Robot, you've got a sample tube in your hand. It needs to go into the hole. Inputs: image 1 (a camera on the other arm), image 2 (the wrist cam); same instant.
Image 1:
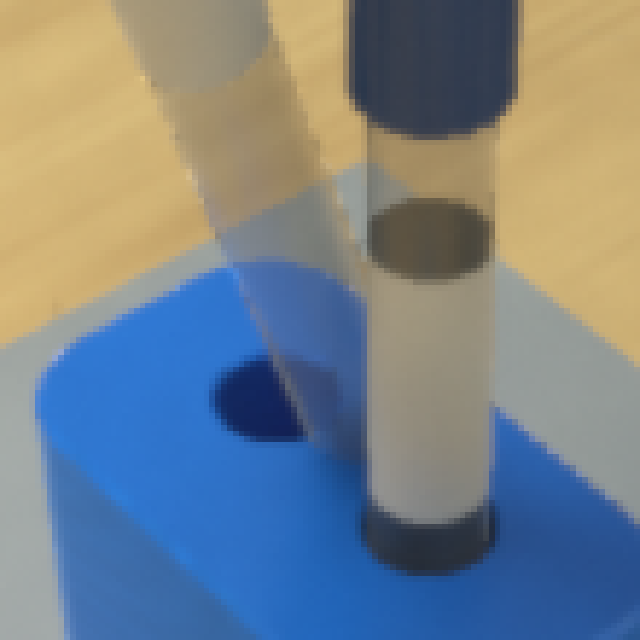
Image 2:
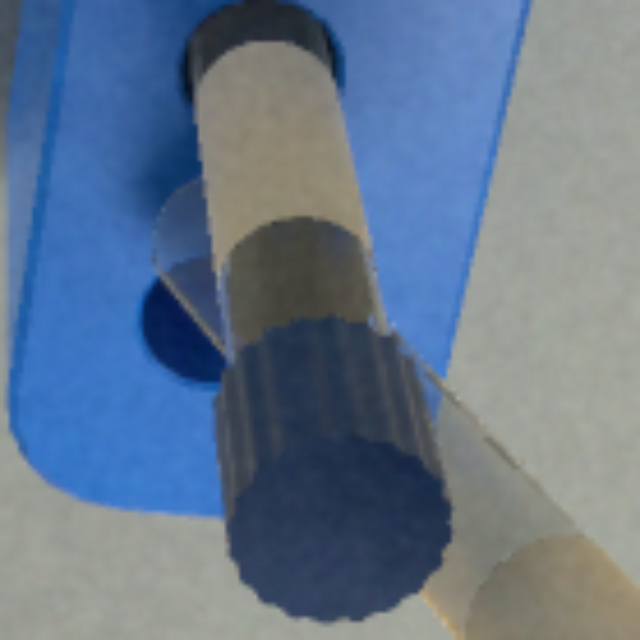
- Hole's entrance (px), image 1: (278, 395)
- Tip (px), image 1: (361, 416)
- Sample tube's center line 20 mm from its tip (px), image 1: (298, 264)
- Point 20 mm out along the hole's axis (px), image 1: (269, 188)
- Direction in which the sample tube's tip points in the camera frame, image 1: [0.22, 0.45, 0.86]
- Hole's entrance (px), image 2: (216, 322)
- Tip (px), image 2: (210, 230)
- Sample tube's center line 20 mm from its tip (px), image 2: (342, 381)
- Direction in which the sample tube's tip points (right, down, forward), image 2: [-0.47, -0.47, 0.75]
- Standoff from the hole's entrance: 2 mm
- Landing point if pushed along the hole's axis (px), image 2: (207, 211)
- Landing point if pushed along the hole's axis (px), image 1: (362, 440)
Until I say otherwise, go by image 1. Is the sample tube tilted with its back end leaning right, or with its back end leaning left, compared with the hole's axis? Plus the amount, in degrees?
12° left
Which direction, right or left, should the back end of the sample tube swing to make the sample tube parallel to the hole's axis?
Right
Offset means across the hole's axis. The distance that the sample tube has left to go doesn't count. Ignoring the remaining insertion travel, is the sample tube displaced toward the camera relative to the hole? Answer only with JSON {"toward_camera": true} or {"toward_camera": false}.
{"toward_camera": true}
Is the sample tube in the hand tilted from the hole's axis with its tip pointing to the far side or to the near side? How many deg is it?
14° to the far side
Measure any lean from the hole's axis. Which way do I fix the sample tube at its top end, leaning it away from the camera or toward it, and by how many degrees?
Away from the camera, 14°
